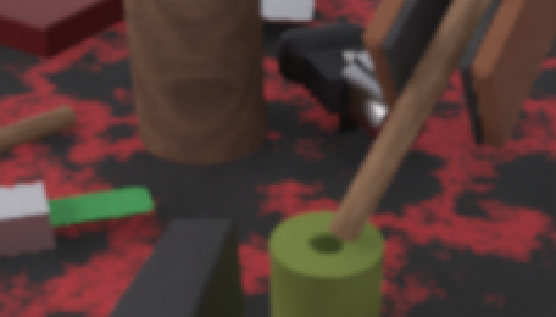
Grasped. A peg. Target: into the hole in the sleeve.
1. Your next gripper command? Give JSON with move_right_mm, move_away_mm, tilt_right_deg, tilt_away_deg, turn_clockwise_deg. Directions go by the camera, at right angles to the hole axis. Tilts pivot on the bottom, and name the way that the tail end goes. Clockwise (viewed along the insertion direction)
{"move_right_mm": -2.3, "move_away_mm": -0.8, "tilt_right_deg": -25, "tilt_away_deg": -7, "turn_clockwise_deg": 0}
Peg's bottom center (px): (342, 233)
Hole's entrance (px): (327, 242)
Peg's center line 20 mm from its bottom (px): (402, 126)
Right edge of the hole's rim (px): (345, 243)
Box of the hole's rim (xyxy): [310, 232, 345, 252]
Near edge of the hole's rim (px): (327, 252)
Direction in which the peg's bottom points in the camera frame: [-0.51, 0.77, 0.37]
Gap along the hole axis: 1 mm
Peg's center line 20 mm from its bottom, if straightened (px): (345, 119)
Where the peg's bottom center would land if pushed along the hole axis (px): (342, 240)
